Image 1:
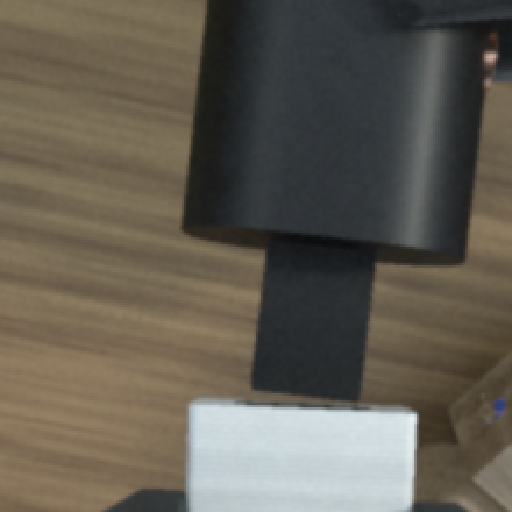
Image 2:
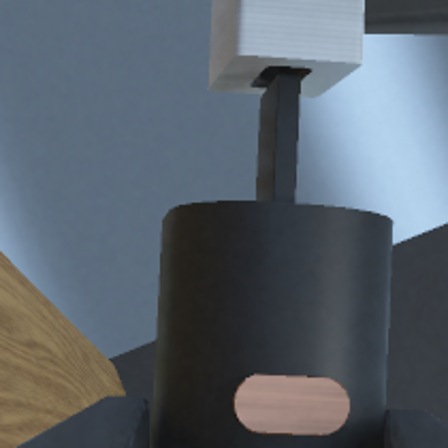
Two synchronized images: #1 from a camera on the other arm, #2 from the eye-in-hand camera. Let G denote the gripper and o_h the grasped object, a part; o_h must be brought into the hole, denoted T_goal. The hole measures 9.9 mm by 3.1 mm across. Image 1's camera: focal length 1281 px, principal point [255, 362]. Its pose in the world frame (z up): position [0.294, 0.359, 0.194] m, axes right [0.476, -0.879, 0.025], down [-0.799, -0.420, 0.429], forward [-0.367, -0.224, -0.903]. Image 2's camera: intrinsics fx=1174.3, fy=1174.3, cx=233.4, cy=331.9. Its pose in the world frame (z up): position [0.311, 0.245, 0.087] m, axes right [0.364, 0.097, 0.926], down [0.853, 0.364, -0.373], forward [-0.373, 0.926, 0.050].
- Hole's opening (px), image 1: [302, 405]
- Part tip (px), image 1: [304, 396]
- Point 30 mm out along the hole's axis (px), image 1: [318, 23]
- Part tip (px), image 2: [279, 86]
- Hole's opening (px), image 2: [279, 78]
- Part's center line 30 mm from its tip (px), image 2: [263, 434]
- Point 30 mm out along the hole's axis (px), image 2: [265, 424]
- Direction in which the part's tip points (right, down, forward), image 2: [0.05, -1.00, 0.04]
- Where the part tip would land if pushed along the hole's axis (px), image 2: [280, 77]
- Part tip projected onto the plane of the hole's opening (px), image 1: [304, 405]
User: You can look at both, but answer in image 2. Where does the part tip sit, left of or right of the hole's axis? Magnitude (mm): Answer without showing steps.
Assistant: 0.0 mm
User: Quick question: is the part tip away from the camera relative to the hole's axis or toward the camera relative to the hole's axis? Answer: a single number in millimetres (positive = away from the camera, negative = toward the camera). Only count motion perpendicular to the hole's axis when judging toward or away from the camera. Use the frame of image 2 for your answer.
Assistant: -0.1
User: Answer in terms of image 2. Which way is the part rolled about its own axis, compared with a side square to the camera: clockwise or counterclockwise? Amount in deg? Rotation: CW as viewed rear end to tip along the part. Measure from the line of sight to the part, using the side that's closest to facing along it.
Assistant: Clockwise, 10 degrees
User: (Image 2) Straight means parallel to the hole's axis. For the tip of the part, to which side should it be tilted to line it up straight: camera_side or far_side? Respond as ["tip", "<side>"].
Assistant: ["tip", "camera_side"]
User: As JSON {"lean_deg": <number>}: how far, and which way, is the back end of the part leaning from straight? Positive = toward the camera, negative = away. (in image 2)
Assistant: {"lean_deg": 4}
